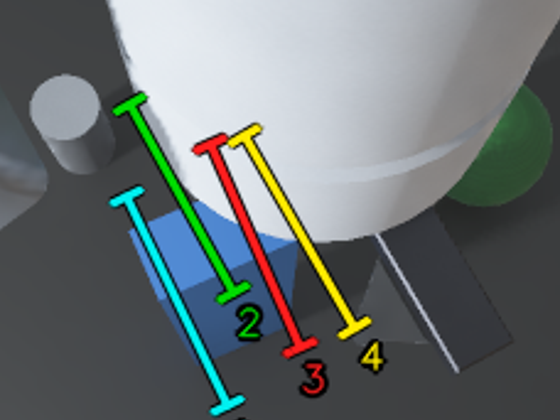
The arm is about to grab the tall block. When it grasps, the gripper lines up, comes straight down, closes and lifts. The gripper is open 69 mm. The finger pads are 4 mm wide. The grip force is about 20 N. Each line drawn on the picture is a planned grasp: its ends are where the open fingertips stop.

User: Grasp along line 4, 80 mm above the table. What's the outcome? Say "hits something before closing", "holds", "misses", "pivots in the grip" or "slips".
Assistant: misses
